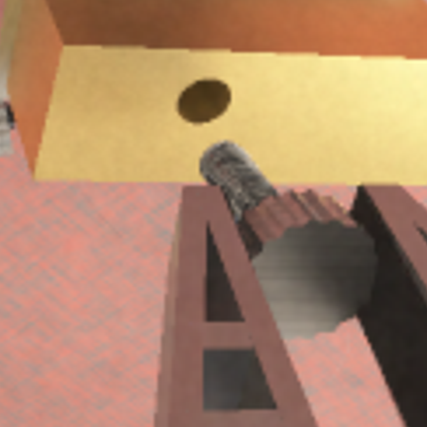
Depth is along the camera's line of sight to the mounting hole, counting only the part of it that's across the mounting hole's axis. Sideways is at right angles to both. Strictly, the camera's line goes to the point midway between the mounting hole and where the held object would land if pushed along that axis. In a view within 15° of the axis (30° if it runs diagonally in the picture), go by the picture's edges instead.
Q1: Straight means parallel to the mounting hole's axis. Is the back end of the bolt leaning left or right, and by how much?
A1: Right, 5°
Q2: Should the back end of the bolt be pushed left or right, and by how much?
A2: Left, 5°
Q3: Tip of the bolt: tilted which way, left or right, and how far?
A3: 5° to the left
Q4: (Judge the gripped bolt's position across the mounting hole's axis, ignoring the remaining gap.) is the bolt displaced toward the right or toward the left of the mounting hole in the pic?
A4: toward the left
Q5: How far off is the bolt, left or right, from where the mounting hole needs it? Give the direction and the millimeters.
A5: 2 mm left
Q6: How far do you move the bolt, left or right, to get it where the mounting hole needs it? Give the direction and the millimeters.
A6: 2 mm right
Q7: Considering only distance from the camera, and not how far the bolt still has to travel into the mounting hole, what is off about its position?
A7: It is too far from the camera
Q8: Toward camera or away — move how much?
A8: 3 mm toward the camera.
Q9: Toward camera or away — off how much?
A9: 3 mm away from the camera.
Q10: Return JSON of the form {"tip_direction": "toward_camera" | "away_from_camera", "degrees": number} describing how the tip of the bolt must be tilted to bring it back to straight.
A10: {"tip_direction": "toward_camera", "degrees": 9}
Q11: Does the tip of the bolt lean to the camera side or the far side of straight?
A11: It leans to the far side, by 9°.
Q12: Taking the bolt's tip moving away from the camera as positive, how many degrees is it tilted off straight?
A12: 9°
